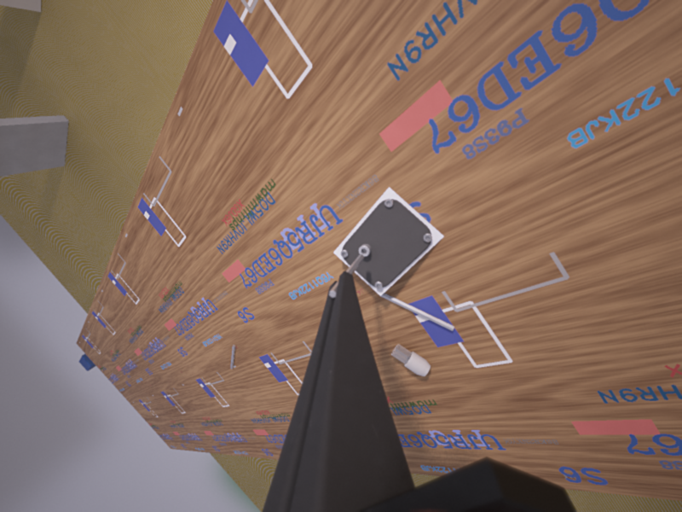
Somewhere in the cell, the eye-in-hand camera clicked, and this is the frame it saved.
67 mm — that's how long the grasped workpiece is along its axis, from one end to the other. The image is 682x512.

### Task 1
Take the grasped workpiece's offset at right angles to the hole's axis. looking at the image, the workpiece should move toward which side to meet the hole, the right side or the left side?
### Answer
the left side
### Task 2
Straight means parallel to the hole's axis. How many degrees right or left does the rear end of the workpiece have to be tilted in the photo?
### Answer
2° left.
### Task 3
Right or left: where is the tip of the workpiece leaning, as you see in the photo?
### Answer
left
